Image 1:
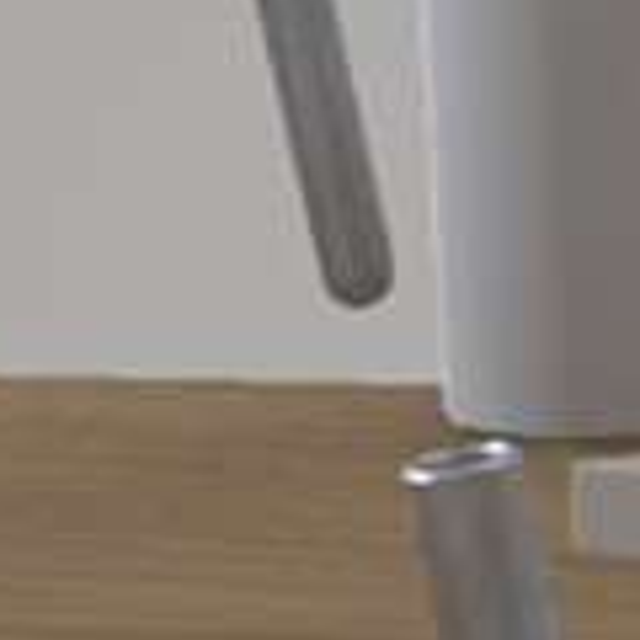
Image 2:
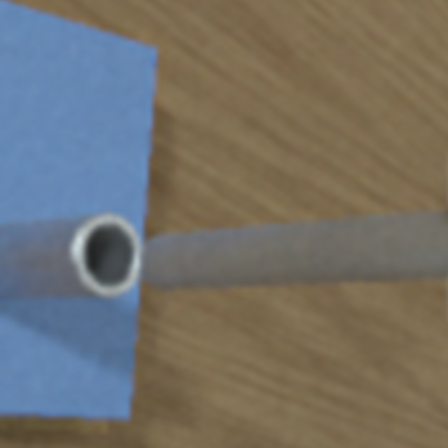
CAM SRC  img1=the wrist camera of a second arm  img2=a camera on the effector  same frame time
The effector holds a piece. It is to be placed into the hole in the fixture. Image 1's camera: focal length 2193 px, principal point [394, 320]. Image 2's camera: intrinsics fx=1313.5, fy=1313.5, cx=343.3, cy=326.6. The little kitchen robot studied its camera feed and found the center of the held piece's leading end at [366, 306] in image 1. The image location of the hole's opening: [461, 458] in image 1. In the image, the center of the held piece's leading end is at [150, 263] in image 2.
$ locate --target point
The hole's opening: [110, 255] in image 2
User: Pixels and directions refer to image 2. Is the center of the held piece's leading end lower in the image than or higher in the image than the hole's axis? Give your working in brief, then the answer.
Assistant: Tip at [150, 263], hole at [110, 255]
Gap along the axis ≈ 16.9 mm
Pushed straight in, it lands at [76, 267]
Its miss has a component of 10.0 px down in the image
Scale that way ≈ 6.86 px/mm
Offset = 10.0 / 6.86 = 1.5 mm
Answer: Lower
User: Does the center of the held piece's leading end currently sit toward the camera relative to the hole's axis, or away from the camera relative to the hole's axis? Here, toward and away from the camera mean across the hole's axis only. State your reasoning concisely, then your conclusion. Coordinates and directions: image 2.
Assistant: Image 2: tip at [150, 263], hole at [110, 255]
Image 1: tip at [366, 306], hole at [461, 458]
Let g be the gap along the axis, d the offset away from image 2's camera, and s the offset downward in image 2
s ≈ 1.5 mm
In image 2 it looks 5.2 mm out along the axis: 0.6 g + 0.8 d = 5.2
In image 1 it looks 16.4 mm out along the axis: 0.98 g - 0.01 d - 0.18 s = 16.4
Solving: g = 16.9 mm, d = -6.2 mm
Answer: Toward
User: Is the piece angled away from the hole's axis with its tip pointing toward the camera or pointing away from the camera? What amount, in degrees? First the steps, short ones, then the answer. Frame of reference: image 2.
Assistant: Tip at [150, 263]
50 mm back along its center line: [427, 245]
If it were straight, that would be at [437, 248]
The difference has a component of 10.0 px toward the camera
At about 5.8 px/mm, that's 10.0 / 5.8 = 1.7 mm
Its tail end leans asin(1.7 / 50) = 2° that way, so its tip points away from the camera
Answer: Away, 2°
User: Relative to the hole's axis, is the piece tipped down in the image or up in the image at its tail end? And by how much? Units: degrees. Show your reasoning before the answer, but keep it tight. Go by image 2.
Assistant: Tip at [150, 263]
50 mm back along its center line: [427, 245]
If it were straight, that would be at [437, 248]
The difference has a component of 3.4 px up in the image
At about 9.18 px/mm, that's 3.4 / 9.18 = 0.4 mm
Its tail end leans asin(0.4 / 50) = 0° that way
Answer: 0°
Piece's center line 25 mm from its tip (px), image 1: [308, 58]
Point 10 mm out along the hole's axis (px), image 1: [442, 361]
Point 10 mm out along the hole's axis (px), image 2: [153, 252]
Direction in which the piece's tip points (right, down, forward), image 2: [-0.71, 0.00, 0.71]
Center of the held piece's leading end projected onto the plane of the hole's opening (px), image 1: [399, 472]
